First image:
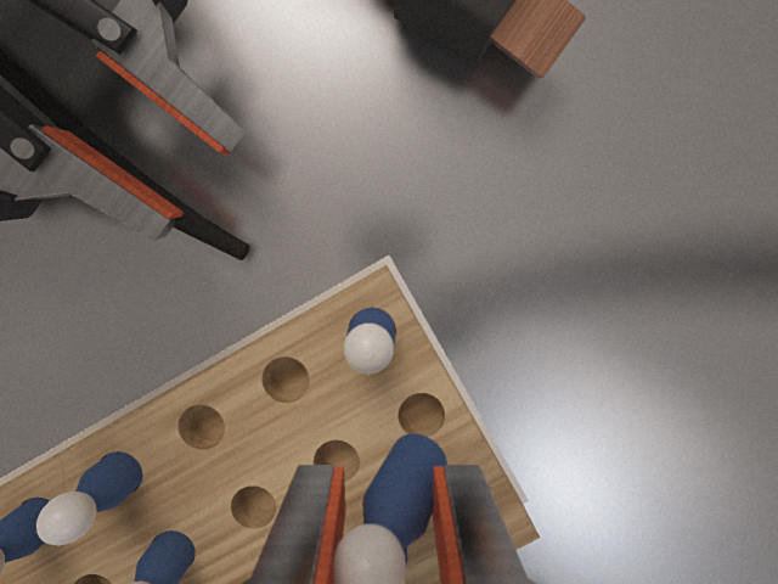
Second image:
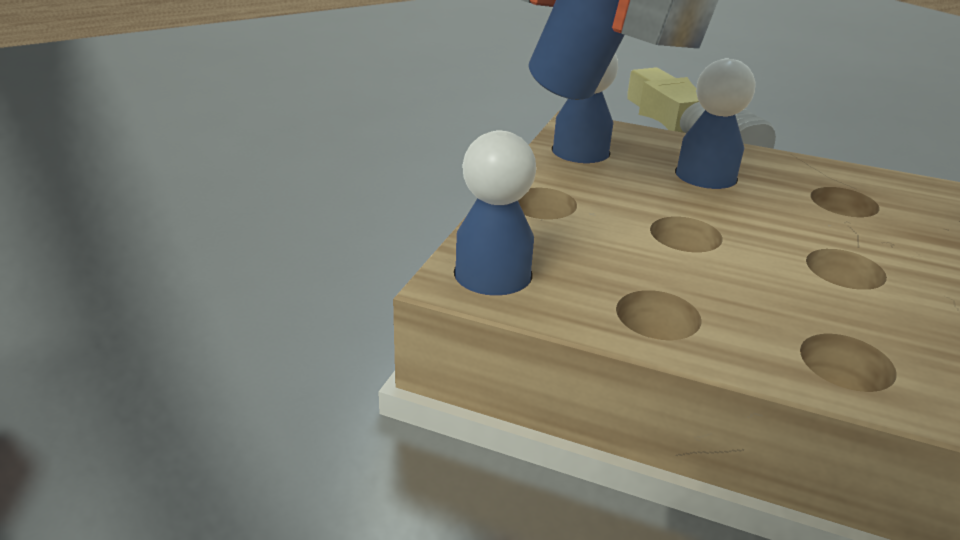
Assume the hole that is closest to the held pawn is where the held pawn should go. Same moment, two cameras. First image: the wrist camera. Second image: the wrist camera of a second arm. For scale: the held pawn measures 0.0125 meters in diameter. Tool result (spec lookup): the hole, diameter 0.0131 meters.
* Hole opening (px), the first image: (421, 415)
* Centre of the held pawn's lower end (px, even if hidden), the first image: (419, 458)
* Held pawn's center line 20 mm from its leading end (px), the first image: (387, 525)
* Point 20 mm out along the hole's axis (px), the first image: (428, 451)
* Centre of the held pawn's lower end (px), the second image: (560, 79)
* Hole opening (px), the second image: (543, 202)
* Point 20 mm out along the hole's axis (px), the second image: (552, 104)
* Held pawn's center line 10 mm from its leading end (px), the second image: (585, 28)
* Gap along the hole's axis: 25.5 mm
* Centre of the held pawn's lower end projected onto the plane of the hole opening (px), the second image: (547, 209)
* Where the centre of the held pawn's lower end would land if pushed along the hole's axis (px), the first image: (412, 411)
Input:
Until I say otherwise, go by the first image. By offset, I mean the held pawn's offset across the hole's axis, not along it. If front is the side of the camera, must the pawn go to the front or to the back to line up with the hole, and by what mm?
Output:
To the back, 1.5 mm.
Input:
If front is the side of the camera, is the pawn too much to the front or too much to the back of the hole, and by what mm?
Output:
Too much to the front, 1.5 mm.
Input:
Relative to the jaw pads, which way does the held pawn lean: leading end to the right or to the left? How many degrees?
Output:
20° right
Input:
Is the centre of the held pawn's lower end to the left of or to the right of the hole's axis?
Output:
Left
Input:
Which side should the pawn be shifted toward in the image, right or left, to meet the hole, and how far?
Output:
Right, 2.2 mm
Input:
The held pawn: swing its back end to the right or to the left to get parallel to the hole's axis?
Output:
Right
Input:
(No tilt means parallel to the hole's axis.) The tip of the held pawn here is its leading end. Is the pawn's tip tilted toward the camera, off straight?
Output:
Yes.
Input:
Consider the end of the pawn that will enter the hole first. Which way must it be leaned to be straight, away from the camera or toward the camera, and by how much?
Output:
Away from the camera, 3°
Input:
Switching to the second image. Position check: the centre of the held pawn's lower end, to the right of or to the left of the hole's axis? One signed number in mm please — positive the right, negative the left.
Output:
+1.0
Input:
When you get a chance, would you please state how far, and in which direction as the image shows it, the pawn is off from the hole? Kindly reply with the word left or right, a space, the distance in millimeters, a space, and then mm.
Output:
right 1.0 mm
